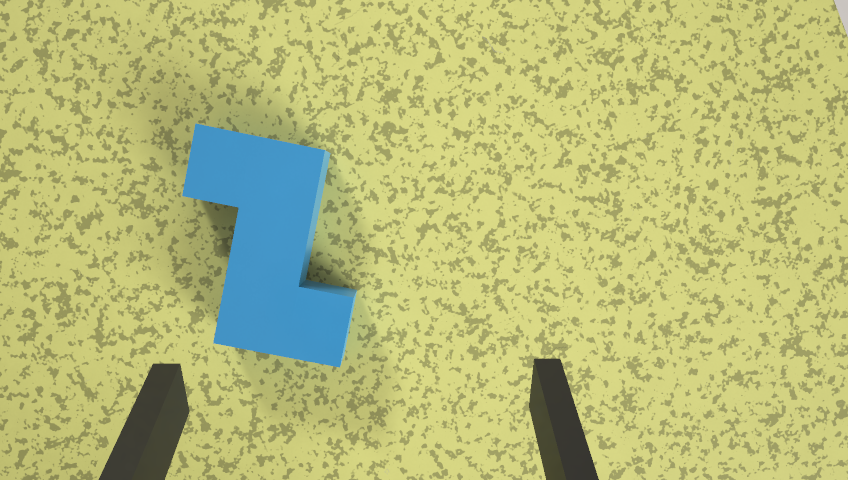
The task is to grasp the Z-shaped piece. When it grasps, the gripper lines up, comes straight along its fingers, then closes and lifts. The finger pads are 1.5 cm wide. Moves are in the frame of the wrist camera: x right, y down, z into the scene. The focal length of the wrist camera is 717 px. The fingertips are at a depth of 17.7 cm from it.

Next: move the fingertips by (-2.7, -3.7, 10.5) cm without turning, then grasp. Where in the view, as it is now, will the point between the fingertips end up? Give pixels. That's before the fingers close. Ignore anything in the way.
(315, 237)

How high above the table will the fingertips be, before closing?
0.8 cm

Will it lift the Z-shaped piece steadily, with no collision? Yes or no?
Yes
